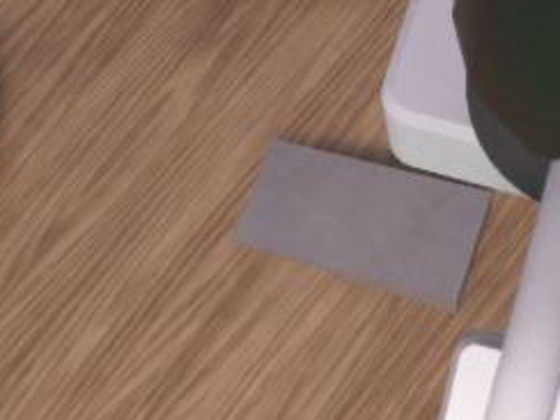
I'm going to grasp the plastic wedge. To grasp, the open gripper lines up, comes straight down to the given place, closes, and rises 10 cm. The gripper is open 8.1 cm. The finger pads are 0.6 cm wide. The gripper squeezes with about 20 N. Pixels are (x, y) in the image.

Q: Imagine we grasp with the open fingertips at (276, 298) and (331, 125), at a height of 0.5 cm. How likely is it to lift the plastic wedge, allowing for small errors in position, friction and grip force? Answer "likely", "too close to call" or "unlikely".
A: likely
